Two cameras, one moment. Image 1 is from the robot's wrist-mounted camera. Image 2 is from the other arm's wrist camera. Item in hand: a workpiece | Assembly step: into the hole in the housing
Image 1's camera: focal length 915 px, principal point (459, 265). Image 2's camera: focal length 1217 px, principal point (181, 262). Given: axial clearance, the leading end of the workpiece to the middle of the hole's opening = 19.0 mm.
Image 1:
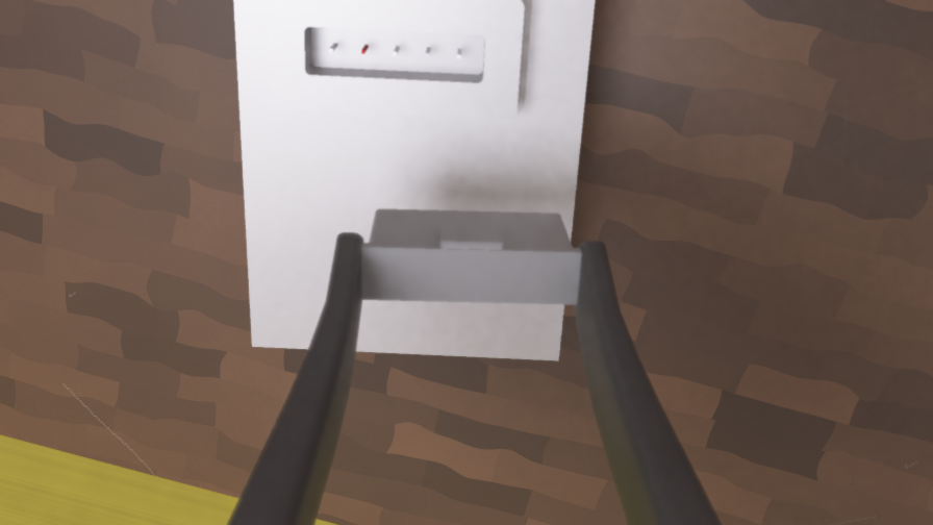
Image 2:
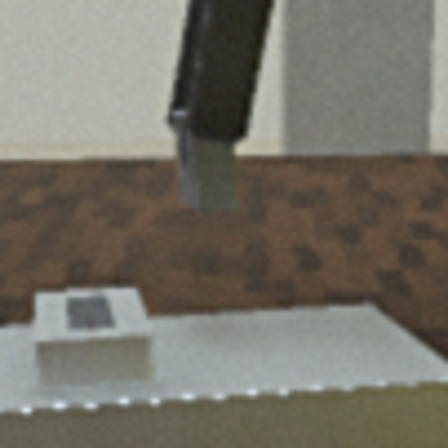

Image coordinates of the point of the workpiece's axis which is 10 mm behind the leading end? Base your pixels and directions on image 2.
(204, 158)
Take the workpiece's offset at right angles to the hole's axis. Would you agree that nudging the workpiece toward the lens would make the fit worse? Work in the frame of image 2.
No
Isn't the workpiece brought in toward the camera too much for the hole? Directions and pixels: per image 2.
No
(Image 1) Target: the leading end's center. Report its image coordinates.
(467, 232)
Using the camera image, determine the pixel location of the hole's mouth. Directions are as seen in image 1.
(394, 55)
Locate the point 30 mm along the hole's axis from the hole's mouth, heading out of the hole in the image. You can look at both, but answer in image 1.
(378, 91)
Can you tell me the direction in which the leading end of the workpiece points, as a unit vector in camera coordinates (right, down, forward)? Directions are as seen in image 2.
[0.07, 0.99, 0.14]
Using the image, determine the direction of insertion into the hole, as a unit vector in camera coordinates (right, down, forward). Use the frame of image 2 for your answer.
[0.04, 0.98, 0.17]
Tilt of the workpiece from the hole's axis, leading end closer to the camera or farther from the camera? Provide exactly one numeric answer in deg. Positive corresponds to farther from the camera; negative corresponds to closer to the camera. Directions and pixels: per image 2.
-1.7
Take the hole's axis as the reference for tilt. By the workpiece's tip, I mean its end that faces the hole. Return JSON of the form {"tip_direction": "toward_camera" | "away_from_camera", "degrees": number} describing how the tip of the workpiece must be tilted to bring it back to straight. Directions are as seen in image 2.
{"tip_direction": "away_from_camera", "degrees": 1.7}
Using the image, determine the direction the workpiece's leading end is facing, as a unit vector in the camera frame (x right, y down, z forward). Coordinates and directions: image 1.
[-0.02, -0.37, 0.93]
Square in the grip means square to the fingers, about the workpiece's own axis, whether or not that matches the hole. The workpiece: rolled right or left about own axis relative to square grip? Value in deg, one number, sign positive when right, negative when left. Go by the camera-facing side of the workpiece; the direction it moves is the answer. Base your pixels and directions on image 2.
+0.7
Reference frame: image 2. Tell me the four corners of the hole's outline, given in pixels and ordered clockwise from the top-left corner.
(66, 297), (107, 295), (115, 328), (68, 331)
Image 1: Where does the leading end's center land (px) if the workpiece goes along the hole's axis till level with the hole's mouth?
(468, 197)
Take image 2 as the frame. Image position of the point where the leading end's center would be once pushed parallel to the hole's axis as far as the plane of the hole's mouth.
(211, 290)
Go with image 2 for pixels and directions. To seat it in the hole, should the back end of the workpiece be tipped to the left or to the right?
right
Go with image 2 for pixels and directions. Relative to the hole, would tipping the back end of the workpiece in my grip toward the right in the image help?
Yes
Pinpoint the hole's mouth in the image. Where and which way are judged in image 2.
(89, 311)
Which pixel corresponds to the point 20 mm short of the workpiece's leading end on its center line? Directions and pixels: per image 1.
(470, 275)
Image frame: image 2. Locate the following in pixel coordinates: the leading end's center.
(207, 204)
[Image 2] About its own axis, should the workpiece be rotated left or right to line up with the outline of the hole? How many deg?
Left, 0.7 degrees
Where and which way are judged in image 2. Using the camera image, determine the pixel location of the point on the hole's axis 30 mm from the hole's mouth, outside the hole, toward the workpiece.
(81, 166)
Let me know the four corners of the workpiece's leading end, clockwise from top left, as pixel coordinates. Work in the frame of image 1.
(375, 208), (561, 212), (557, 257), (375, 252)
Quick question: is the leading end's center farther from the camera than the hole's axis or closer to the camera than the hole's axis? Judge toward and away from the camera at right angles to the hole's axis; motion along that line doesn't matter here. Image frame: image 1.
Farther
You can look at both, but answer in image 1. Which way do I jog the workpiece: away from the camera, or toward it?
toward
